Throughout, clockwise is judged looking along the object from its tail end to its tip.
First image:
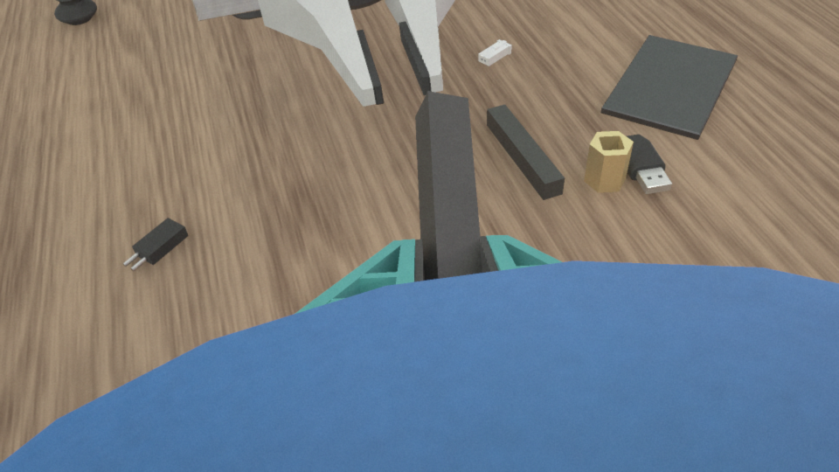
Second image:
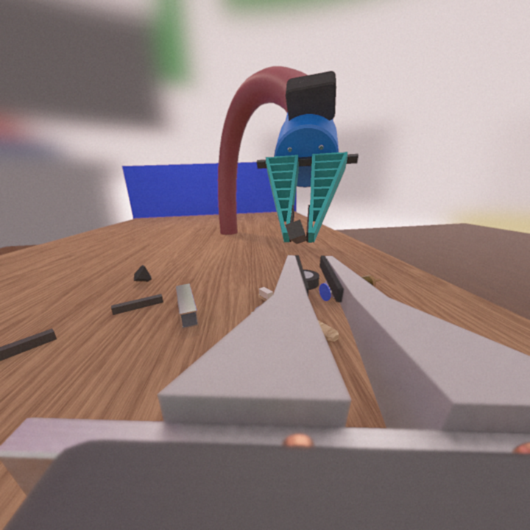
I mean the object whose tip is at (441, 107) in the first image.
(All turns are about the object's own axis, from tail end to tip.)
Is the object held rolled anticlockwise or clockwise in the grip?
Clockwise
